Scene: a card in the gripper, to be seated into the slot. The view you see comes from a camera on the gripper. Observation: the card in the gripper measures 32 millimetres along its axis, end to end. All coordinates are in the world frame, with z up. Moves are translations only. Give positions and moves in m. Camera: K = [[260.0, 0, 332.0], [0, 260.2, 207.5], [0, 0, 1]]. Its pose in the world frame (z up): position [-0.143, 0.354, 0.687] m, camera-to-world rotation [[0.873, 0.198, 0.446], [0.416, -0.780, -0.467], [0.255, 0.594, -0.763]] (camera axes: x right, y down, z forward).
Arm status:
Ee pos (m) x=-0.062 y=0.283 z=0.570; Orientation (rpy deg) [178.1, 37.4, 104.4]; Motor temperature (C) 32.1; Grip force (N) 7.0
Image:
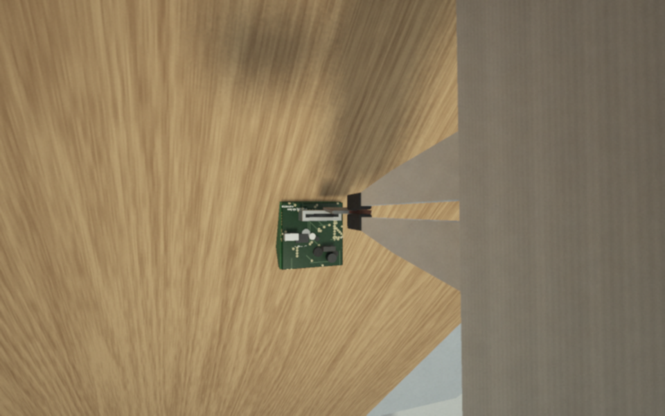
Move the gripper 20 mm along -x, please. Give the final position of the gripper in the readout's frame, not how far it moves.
x=-0.082 y=0.283 z=0.570
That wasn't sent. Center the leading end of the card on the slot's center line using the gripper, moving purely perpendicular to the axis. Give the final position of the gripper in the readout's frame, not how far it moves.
x=-0.072 y=0.277 z=0.573
